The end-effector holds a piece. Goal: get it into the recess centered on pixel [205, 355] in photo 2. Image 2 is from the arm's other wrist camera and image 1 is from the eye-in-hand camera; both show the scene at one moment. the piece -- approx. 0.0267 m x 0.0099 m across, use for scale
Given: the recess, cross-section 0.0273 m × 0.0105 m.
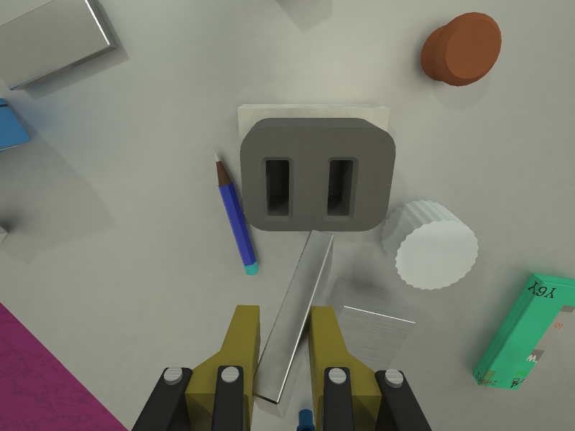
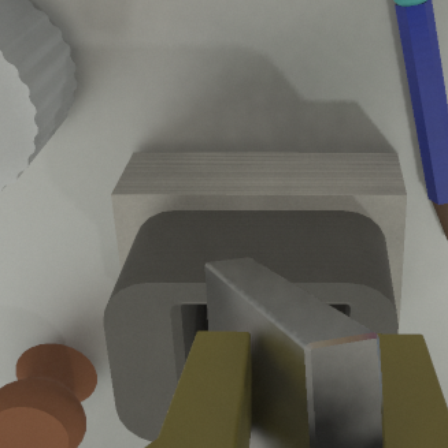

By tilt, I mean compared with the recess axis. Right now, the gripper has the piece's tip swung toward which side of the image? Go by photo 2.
Left
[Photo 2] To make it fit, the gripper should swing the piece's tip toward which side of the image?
Right
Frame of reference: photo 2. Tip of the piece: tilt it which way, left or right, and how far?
15° to the right
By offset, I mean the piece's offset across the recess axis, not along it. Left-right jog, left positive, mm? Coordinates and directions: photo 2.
4.4 mm
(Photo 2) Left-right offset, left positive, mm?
-4.4 mm
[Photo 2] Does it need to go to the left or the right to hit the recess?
left
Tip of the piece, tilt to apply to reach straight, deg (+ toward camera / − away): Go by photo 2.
29°
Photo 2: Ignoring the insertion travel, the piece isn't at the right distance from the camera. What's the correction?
Move it farther from the camera.
